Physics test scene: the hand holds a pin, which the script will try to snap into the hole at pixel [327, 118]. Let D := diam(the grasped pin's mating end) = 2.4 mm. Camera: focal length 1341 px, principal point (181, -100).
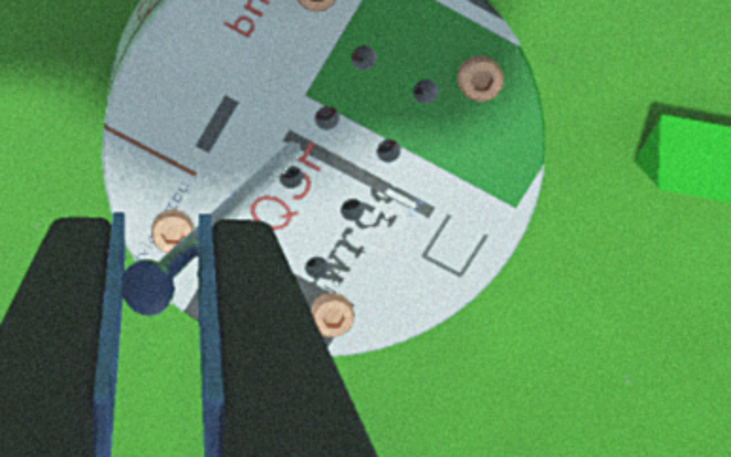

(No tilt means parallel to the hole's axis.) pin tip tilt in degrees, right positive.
17.5

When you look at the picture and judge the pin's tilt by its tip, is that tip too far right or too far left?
The tip is too far right.

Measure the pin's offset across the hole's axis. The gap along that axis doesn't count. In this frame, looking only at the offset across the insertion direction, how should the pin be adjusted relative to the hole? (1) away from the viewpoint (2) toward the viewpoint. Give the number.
1

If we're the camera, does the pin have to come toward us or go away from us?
away from us

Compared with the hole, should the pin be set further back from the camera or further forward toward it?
Further back

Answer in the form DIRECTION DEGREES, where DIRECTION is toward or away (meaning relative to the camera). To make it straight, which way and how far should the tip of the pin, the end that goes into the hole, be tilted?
toward 12.0

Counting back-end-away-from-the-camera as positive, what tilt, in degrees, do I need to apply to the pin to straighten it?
12.0 degrees

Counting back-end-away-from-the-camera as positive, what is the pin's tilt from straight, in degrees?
-12.0 degrees

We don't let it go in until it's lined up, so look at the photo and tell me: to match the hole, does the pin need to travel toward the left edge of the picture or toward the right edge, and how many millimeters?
Toward the right edge, 4.9 mm

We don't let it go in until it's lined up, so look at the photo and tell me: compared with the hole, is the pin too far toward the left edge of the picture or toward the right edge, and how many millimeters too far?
Toward the left edge, 4.9 mm

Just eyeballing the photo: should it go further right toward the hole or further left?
It should go further right.
